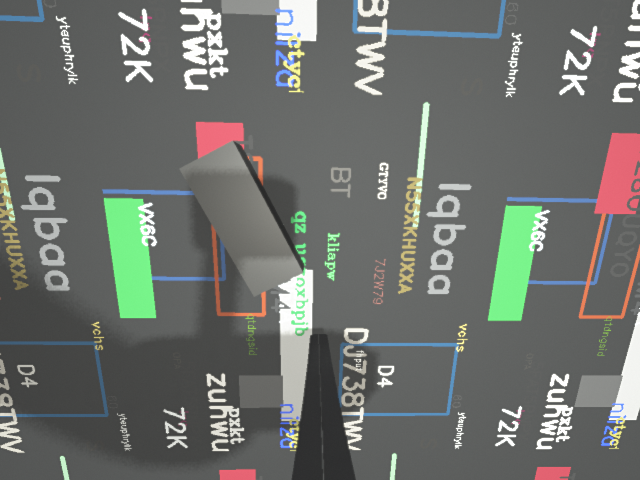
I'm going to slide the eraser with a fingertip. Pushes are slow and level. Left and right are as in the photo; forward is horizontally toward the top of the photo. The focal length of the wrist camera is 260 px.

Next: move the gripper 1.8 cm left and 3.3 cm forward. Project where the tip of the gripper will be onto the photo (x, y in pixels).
[272, 262]

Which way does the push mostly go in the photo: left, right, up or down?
up

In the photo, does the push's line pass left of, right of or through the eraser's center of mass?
Through it

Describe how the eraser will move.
It slides along with almost no turn.
